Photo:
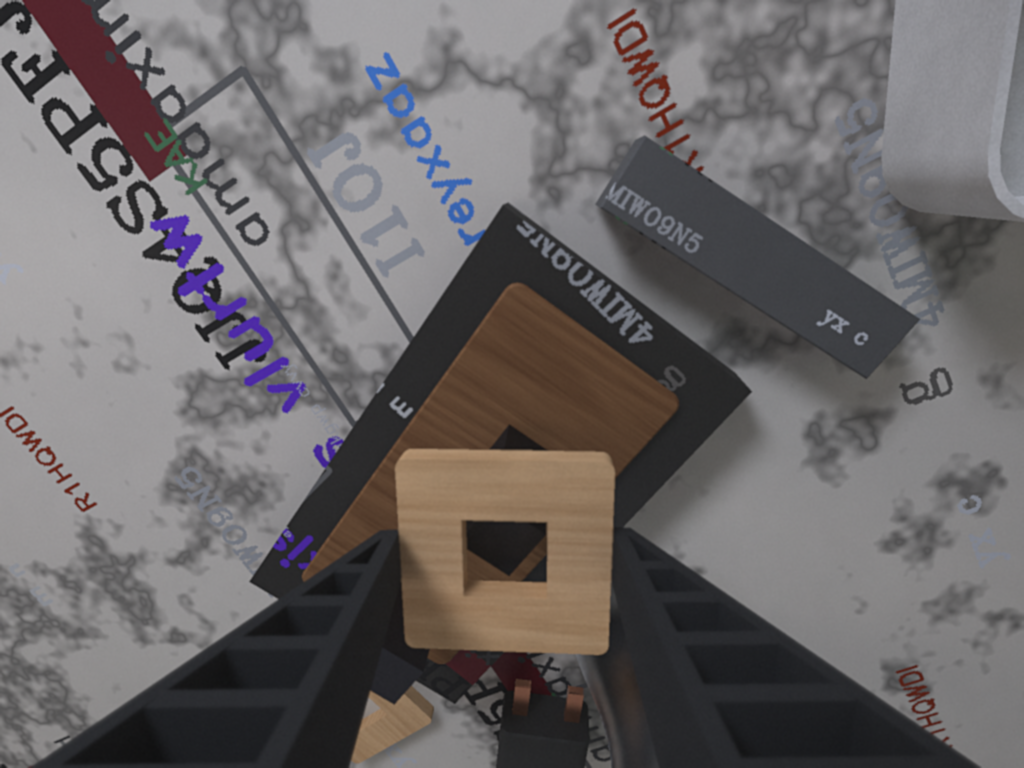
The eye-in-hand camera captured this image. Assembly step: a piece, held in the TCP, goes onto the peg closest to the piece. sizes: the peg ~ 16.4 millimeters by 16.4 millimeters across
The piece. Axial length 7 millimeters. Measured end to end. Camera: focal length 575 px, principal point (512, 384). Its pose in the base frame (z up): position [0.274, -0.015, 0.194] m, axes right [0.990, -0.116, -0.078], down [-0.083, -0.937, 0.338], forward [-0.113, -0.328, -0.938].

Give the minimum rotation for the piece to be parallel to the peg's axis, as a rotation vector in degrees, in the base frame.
[6, -1, 0]
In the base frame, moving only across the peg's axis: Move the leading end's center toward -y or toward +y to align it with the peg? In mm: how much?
-y, 2.7 mm
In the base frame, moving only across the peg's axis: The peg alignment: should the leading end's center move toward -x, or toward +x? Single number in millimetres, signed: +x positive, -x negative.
-2.3
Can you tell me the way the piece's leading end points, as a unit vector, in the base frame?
[-0.03, -0.11, -0.99]
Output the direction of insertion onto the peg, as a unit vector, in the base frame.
[0.00, 0.00, -1.00]
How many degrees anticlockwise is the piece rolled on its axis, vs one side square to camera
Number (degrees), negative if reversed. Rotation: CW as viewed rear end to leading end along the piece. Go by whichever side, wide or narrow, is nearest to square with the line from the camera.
8
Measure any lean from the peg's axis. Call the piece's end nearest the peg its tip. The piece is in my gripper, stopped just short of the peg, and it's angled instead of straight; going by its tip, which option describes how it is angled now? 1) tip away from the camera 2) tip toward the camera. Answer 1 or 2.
1
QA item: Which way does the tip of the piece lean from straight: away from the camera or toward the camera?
The tip leans 6° away from the camera.
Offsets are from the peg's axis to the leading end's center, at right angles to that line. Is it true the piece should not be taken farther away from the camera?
No
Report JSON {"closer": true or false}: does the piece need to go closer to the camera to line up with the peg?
{"closer": false}
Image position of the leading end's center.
(506, 545)
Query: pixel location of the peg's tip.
(501, 539)
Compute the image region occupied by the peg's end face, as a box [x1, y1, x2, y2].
[457, 500, 546, 576]
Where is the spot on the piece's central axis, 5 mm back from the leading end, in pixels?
(505, 556)
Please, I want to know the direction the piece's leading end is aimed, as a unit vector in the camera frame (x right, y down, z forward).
[0.06, -0.23, 0.97]
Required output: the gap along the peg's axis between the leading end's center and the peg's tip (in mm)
6.6 mm
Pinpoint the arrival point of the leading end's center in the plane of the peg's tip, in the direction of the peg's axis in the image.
(508, 529)
